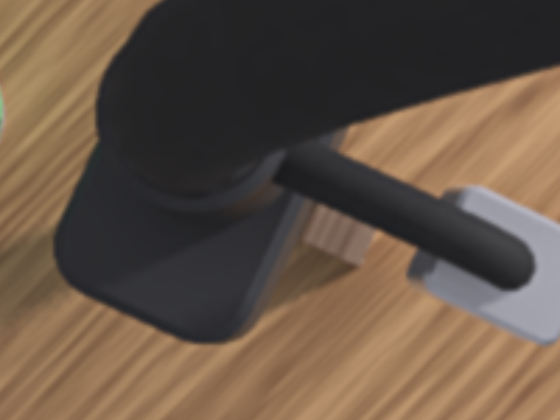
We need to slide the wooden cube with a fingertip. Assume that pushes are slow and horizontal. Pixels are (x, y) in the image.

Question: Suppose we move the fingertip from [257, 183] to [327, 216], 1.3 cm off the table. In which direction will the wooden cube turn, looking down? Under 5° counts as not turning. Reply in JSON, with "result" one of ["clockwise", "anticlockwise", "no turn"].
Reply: {"result": "no turn"}

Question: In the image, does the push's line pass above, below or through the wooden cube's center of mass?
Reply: Through it

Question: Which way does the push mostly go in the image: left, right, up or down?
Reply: right
